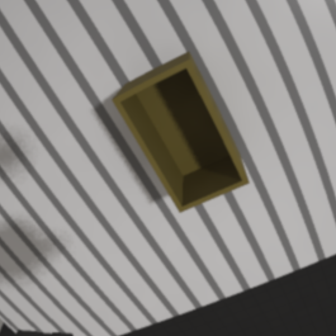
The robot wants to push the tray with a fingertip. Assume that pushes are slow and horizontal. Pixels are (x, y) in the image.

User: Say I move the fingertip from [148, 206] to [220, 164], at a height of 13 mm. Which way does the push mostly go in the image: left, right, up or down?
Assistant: right

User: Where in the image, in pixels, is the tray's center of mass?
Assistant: [184, 127]

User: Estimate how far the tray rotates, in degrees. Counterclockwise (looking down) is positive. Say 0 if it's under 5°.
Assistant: 36
